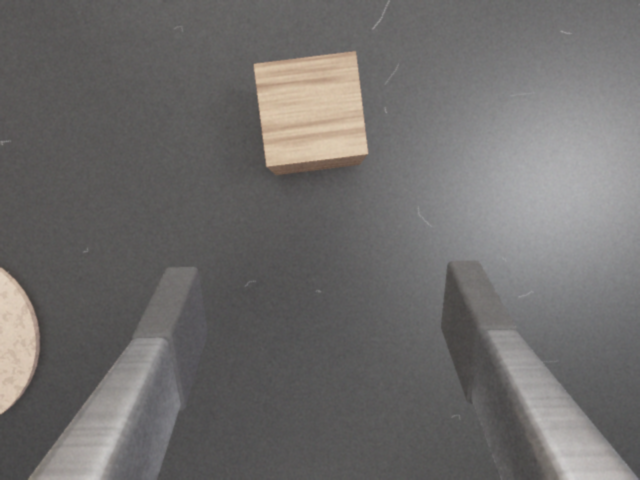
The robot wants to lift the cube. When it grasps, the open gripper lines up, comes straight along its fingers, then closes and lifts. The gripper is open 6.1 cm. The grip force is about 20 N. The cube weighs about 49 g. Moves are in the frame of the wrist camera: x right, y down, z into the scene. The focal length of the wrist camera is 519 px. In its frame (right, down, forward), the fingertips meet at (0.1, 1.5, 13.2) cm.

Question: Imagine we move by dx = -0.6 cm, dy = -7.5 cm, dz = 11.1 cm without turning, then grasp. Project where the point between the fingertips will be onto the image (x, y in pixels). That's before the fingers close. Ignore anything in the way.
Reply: (309, 111)

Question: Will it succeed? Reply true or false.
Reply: true
